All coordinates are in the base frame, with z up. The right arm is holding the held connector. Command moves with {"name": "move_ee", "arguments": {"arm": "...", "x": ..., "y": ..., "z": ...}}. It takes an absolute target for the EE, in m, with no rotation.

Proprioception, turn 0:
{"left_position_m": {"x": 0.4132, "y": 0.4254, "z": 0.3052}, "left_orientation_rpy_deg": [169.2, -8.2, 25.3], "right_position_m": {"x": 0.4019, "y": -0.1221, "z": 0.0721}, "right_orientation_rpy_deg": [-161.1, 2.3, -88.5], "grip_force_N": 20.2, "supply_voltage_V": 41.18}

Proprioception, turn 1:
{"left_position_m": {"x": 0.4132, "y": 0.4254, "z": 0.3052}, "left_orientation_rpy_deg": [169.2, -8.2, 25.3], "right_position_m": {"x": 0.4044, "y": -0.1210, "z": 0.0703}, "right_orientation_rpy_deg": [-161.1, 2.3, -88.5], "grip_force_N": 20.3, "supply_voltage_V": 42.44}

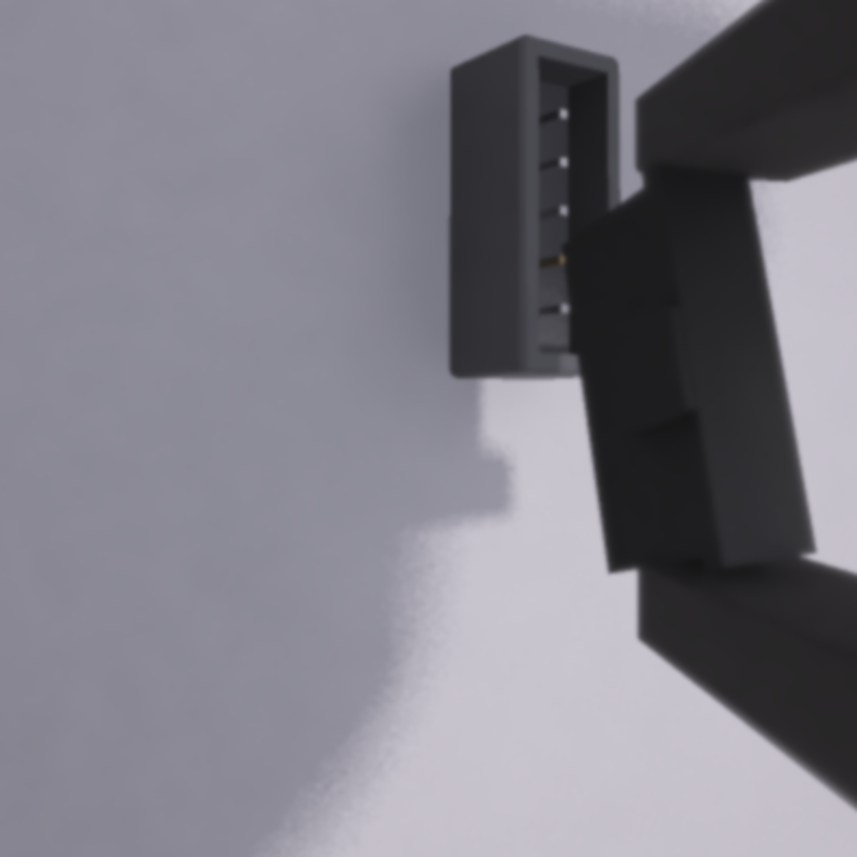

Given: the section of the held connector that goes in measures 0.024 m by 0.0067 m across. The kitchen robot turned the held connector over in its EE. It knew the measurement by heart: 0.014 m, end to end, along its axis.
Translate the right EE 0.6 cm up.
{"name": "move_ee", "arguments": {"arm": "right", "x": 0.4044, "y": -0.1210, "z": 0.0763}}

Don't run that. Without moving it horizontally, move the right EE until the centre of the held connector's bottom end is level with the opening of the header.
{"name": "move_ee", "arguments": {"arm": "right", "x": 0.4044, "y": -0.1210, "z": 0.0592}}
